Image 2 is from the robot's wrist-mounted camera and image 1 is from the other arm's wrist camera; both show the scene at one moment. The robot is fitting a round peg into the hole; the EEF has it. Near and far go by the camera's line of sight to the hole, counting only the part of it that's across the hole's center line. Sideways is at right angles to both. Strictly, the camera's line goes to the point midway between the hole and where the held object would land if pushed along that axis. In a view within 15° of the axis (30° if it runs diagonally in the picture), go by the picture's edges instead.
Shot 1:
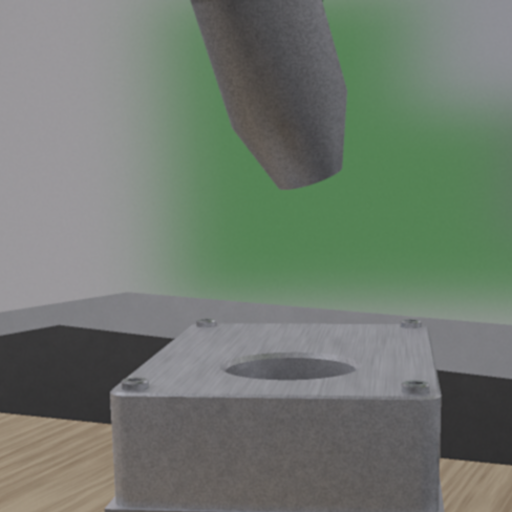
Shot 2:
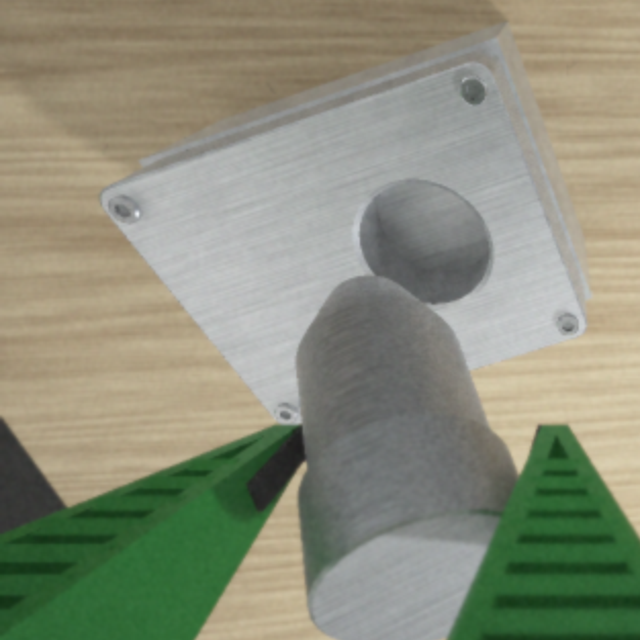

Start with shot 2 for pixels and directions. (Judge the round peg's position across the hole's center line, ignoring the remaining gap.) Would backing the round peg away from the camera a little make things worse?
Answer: No
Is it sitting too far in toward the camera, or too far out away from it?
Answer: Too far in toward the camera
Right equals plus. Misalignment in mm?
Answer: -5 mm
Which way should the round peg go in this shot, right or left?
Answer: It should go right.
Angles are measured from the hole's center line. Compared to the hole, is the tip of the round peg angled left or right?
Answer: Left.
